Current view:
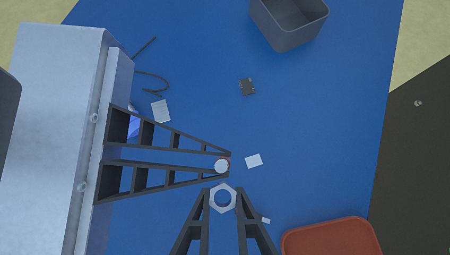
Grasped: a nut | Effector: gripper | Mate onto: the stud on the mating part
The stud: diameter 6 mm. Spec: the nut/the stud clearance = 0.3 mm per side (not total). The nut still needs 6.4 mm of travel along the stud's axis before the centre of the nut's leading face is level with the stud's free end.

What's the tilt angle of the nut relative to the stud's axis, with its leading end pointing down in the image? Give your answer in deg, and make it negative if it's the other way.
-1.7
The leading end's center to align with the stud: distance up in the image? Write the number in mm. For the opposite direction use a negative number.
10
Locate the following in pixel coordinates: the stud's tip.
[221, 166]
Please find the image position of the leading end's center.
[222, 194]
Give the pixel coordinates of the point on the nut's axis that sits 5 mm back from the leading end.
[222, 198]
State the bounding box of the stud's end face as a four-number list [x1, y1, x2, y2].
[214, 159, 228, 173]
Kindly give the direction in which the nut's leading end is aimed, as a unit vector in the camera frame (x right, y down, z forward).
[-0.02, 0.09, 1.00]
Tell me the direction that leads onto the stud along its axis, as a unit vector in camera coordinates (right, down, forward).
[0.02, 0.12, 0.99]
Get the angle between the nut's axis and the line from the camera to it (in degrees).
12.8 degrees
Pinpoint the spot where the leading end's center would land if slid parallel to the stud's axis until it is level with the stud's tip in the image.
[223, 191]
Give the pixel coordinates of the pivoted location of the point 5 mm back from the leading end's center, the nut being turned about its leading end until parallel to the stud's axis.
[222, 197]
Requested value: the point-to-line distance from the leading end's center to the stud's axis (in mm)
10 mm
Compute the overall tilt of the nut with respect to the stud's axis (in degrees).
2.8 degrees
